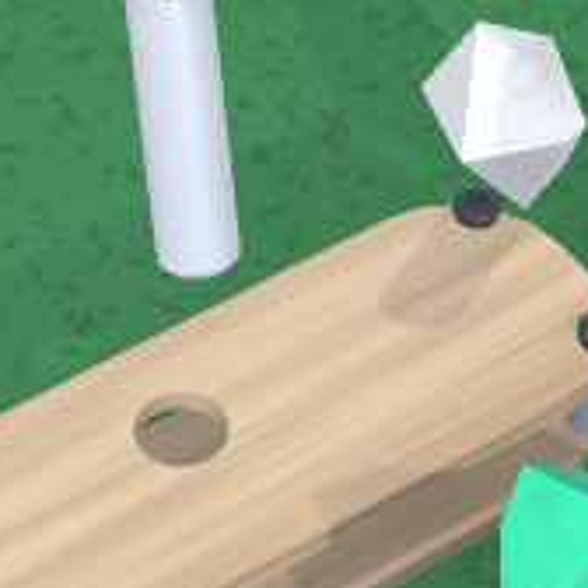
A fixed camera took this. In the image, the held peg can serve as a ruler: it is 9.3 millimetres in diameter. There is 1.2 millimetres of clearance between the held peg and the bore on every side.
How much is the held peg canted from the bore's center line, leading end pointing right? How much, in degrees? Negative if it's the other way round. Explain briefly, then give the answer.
Leading end at (199, 263)
30 mm back along its center line: (170, 17)
If it were straight, that would be at (197, 71)
The difference has a component of 25.2 px left
At about 9.49 px/mm, that's 25.2 / 9.49 = 2.7 mm
Its tail end leans asin(2.7 / 30) = 5° that way, so its leading end points right
Final answer: 5
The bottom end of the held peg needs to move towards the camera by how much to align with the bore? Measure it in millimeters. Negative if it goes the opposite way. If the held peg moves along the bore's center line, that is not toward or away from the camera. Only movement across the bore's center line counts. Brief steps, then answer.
Leading end at (199, 263), bore at (181, 428)
Gap along the axis ≈ 36.5 mm
Pushed straight in, it lands at (202, 463)
Its miss has a component of 34.7 px closer to the camera
Scale that way ≈ 6.49 px/mm
Offset = 34.7 / 6.49 = 5.3 mm
Final answer: -5.3
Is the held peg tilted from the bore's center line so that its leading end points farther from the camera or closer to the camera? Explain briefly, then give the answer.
If it were straight, the held peg would be seen about 42° from end-on
It's seen about 62° from end-on
Its tail end leans 62 - 42 = 20° farther from the camera, so its leading end points closer to the camera
Final answer: closer
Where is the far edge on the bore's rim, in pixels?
(180, 391)
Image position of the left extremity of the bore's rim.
(133, 429)
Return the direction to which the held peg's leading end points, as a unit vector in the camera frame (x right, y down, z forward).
[0.12, 0.90, 0.43]
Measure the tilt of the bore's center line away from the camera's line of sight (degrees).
38 degrees
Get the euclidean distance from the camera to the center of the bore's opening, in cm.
33.3 cm
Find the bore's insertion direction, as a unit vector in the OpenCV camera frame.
[0.04, 0.69, 0.72]
